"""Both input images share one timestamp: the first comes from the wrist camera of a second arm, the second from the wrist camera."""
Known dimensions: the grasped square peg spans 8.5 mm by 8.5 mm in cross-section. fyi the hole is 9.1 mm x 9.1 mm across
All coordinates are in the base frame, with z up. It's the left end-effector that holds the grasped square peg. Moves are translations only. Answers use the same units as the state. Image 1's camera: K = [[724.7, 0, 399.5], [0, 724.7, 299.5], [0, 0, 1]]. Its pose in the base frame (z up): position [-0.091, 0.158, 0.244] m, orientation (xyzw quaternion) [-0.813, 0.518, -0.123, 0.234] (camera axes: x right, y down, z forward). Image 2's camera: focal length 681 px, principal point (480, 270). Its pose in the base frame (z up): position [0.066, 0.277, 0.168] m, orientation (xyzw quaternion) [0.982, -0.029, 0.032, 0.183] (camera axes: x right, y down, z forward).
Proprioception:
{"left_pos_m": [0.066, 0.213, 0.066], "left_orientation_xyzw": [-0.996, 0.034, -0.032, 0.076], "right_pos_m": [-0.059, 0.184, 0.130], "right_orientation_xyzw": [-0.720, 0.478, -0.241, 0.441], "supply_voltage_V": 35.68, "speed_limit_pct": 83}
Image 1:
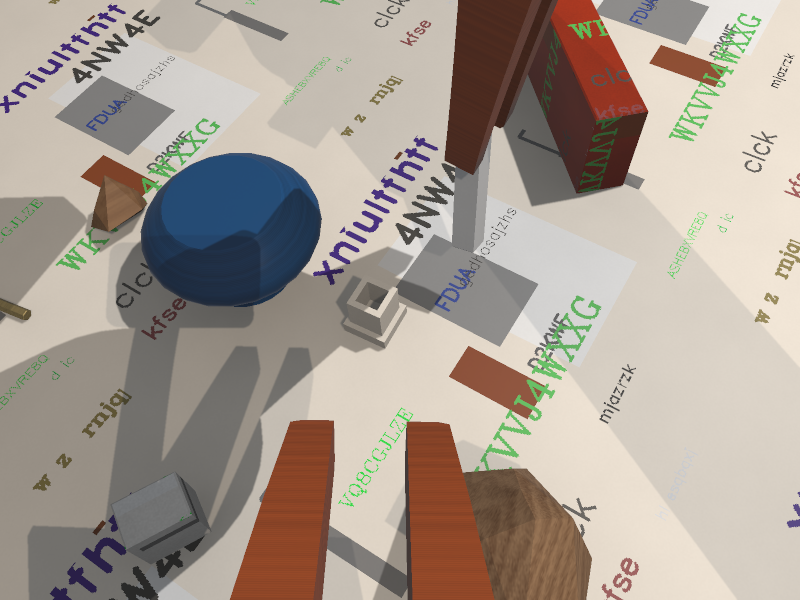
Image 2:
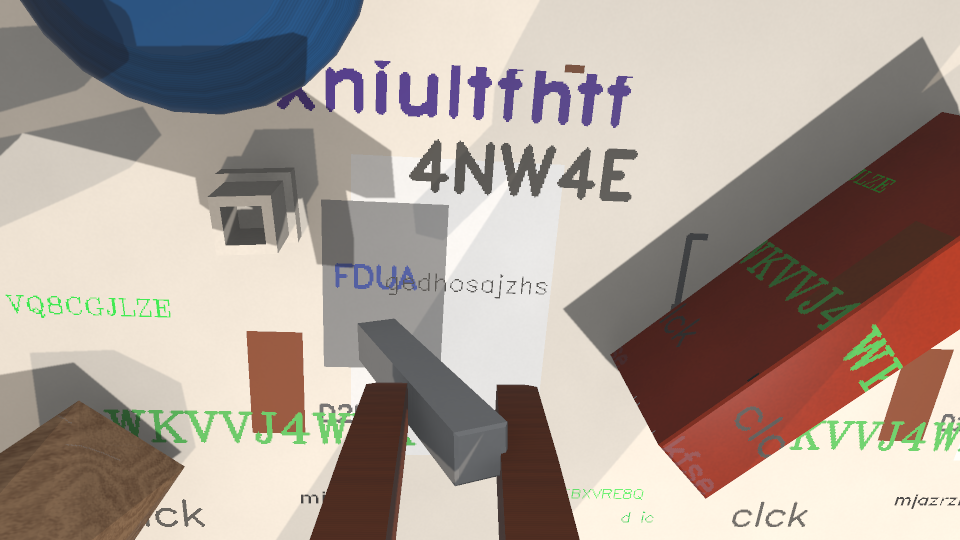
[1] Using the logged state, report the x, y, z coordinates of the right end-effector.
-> [-0.059, 0.184, 0.130]
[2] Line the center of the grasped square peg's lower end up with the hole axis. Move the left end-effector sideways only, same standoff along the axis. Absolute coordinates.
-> [0.038, 0.238, 0.066]
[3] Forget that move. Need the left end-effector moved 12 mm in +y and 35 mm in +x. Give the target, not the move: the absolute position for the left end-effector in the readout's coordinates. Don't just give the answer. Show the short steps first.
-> Now at [0.066, 0.213, 0.066]
Move by [0.035, 0.012, 0.000]
x: 0.066 + 0.035 = 0.101
y: 0.213 + 0.012 = 0.225
z: 0.066 + 0.000 = 0.066
Final answer: [0.101, 0.225, 0.066]
